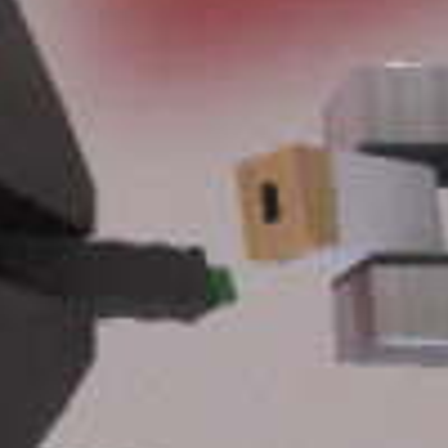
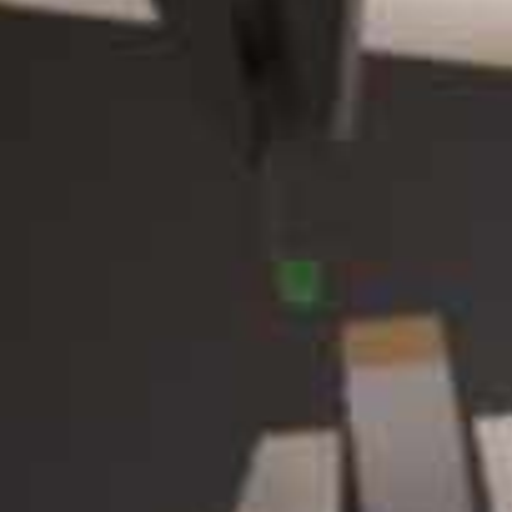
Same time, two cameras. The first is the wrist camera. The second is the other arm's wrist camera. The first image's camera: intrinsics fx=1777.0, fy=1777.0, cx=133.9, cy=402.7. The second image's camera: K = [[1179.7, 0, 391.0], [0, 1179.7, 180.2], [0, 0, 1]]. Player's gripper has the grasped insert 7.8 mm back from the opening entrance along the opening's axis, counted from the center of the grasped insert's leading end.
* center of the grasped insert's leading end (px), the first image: (227, 287)
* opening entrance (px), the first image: (270, 202)
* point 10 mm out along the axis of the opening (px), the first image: (203, 194)
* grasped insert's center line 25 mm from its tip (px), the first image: (37, 274)
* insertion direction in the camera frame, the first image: [0.71, 0.00, 0.71]
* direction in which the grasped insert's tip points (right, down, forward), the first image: [0.71, 0.00, 0.71]
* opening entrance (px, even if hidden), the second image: (391, 342)
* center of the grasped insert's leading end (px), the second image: (302, 296)
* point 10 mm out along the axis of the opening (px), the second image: (380, 270)
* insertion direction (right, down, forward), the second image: [0.12, 0.73, -0.67]
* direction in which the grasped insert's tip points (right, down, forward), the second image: [0.12, 0.73, -0.67]
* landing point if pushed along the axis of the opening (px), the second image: (307, 353)
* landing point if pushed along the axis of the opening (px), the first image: (279, 291)

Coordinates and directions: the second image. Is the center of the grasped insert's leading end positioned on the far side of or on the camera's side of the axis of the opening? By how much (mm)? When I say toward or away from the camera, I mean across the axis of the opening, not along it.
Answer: far side, 0.2 mm

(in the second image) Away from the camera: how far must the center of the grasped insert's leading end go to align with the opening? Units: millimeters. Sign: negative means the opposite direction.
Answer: -0.2

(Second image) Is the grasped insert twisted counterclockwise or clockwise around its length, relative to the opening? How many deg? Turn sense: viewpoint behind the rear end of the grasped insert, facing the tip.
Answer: Hard to tell from this view: somewhere between 19° clockwise and 18° counterclockwise. I'd look again from closer, or from another side.

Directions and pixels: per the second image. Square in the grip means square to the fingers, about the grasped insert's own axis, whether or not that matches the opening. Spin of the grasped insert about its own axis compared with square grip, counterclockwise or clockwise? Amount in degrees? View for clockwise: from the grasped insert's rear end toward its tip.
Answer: Unclear from this view: probably between 5° counterclockwise and 42° counterclockwise. A closer look or another angle would help.

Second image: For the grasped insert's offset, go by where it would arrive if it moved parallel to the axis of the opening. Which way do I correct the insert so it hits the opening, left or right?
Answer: right

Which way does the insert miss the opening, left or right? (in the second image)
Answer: left

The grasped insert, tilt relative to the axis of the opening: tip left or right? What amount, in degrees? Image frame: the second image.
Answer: 0°

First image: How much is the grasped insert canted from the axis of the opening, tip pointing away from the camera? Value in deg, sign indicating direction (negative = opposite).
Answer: 0
